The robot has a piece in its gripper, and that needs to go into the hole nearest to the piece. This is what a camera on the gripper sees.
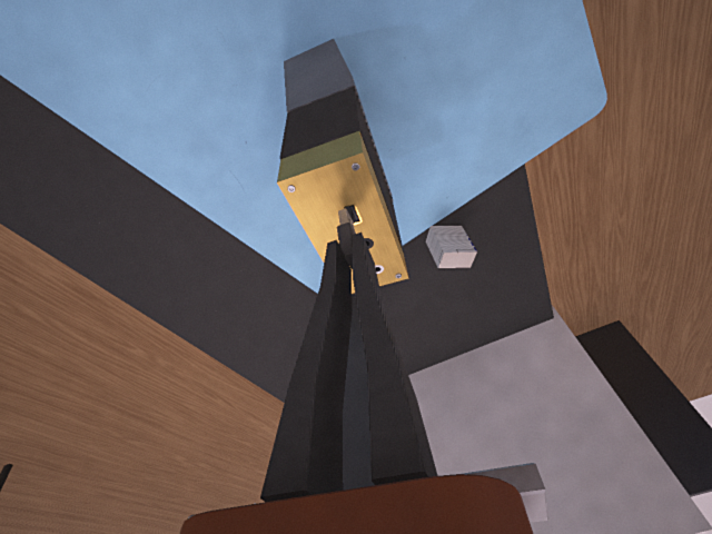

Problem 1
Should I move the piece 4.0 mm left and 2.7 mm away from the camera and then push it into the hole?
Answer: Not yet. That move goes the wrong way. Tilt the piece's rear end 4 degrees left and 8 degrees toward the camera, pivoting on its tip. Move the piece 4.0 mm right and 2.7 mm away from the camera. Then guide it straight in.
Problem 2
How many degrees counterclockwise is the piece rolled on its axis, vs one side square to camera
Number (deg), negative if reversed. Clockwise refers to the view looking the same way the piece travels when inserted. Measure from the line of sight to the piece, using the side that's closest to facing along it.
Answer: +13
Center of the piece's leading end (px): (345, 216)
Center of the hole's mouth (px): (353, 214)
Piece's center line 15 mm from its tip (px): (349, 238)
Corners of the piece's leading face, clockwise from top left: (337, 210), (345, 207), (353, 222), (345, 224)
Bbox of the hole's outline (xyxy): [345, 204, 360, 224]
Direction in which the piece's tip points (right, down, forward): [-0.12, -0.79, 0.60]
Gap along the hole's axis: 4.8 mm
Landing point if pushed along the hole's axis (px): (345, 211)
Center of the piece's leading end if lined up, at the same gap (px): (353, 220)
